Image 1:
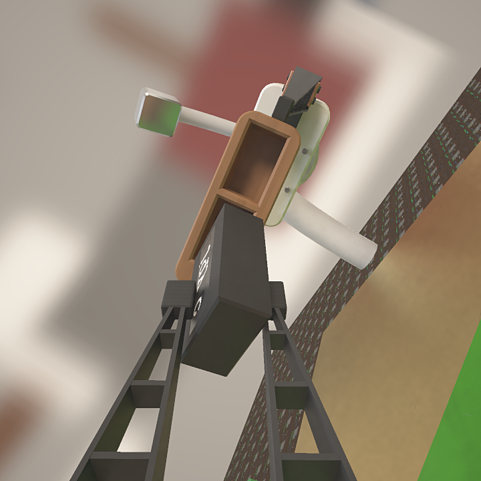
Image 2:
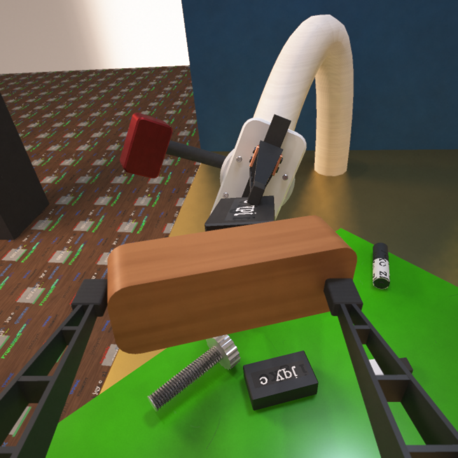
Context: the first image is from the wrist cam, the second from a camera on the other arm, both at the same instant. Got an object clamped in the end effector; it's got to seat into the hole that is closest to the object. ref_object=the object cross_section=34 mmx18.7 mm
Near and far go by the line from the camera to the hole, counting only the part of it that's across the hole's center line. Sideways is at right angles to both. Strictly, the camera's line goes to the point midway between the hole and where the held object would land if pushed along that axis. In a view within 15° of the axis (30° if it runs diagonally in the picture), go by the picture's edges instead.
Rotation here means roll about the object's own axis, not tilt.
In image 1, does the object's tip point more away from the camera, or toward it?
Away
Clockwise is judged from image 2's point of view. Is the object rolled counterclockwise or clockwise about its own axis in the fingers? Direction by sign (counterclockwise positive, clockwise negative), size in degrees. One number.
+25
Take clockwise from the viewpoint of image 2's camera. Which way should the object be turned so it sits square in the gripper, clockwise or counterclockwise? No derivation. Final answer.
Clockwise
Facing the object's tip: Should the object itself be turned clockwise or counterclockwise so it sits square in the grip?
Clockwise
